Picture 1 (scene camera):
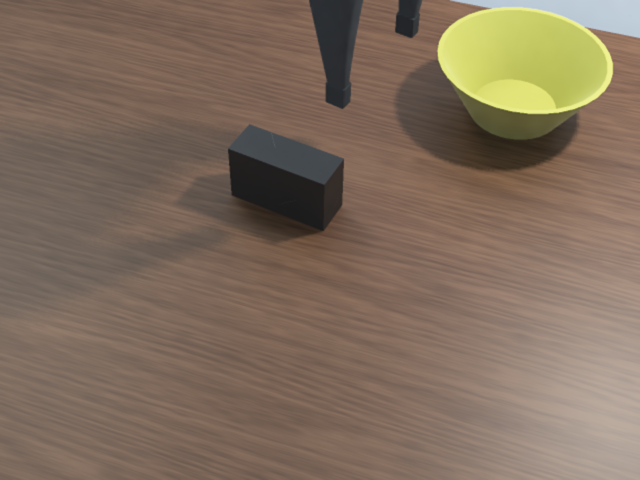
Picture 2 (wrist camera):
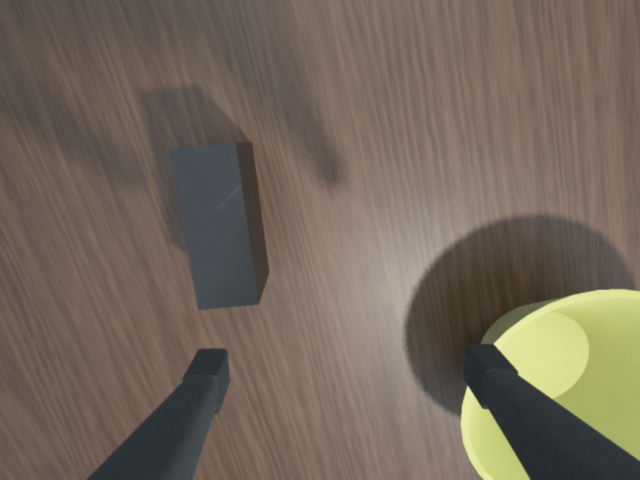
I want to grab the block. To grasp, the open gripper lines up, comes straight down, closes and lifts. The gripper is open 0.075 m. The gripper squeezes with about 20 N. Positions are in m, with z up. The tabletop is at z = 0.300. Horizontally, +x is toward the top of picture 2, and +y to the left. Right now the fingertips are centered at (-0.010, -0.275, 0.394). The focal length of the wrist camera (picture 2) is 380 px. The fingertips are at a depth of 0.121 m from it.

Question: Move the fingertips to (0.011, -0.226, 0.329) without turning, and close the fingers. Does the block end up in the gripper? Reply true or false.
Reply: true

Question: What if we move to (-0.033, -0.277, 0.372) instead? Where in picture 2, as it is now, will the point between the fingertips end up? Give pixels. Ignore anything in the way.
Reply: (345, 384)

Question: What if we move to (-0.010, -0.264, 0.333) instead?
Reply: (311, 291)

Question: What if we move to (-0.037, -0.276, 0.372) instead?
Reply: (343, 392)

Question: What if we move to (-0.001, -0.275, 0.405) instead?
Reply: (350, 357)

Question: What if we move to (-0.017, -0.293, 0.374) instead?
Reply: (389, 350)

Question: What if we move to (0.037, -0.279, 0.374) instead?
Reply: (356, 209)

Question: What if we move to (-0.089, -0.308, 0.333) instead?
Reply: (395, 430)
